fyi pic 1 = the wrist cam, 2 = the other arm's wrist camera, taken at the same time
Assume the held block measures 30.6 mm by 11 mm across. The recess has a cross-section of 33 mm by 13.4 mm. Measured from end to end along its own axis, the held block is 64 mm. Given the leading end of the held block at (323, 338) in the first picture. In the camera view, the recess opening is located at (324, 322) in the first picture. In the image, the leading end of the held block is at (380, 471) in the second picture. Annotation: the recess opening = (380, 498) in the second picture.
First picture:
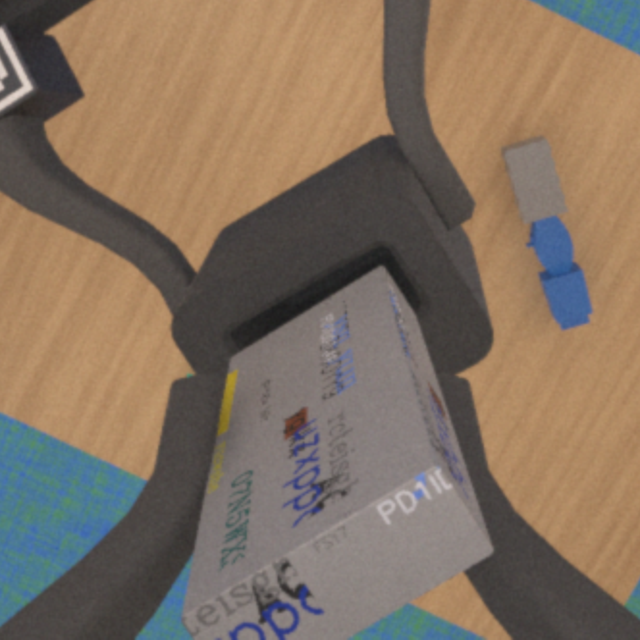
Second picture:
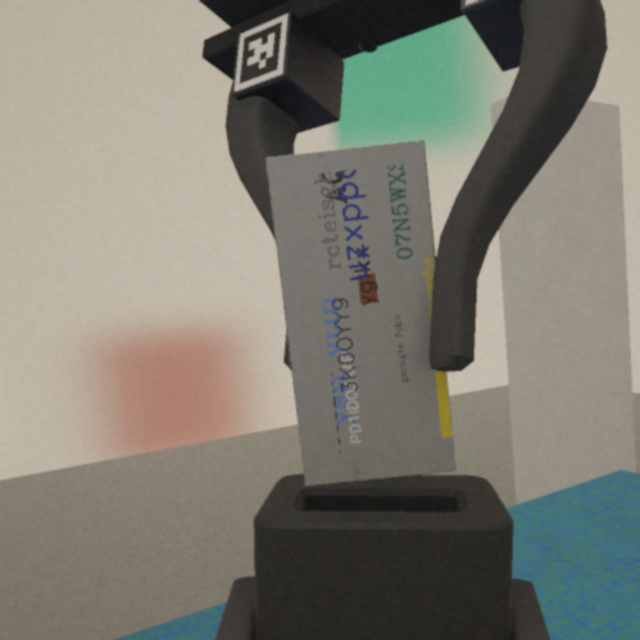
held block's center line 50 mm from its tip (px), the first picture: (332, 505)
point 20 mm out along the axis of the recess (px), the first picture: (315, 377)
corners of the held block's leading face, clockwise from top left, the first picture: (229, 358), (382, 264), (417, 317), (264, 410)
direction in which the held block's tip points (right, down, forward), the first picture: [0.00, -0.11, 0.99]
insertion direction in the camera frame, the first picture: [0.09, -0.17, 0.98]
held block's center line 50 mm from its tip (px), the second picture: (354, 229)
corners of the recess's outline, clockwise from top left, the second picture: (306, 489), (455, 490), (463, 509), (297, 508)
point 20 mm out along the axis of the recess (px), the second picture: (381, 404)
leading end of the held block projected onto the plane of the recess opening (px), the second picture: (380, 498)
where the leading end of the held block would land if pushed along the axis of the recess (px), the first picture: (325, 323)

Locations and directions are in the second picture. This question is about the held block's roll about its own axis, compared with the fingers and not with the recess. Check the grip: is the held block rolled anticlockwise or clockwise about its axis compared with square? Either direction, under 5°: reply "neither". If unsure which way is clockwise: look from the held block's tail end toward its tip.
anticlockwise

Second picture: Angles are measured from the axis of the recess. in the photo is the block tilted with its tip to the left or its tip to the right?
right

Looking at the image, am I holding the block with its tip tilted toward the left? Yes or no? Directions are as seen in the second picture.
No

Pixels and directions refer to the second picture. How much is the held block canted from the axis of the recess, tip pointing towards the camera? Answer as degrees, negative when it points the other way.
0.0

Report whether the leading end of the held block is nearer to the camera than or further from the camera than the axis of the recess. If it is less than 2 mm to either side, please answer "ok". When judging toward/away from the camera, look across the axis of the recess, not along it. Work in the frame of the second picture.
ok

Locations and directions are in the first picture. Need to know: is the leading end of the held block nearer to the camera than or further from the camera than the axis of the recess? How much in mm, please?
further, 0.2 mm
